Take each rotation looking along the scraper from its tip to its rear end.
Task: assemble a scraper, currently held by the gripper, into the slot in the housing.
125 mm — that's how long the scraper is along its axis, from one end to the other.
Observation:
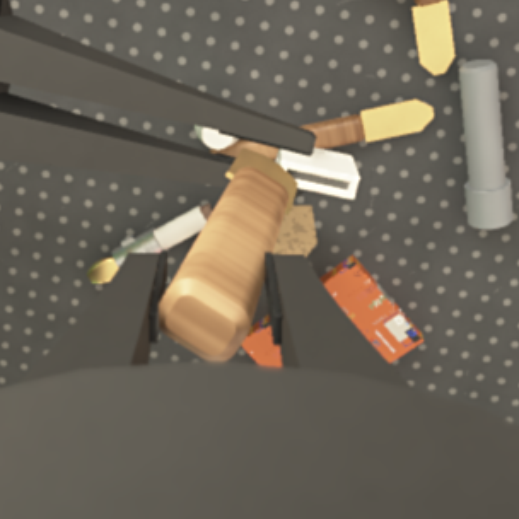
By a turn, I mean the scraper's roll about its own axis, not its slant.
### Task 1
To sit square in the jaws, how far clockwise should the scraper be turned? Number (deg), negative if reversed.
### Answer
31
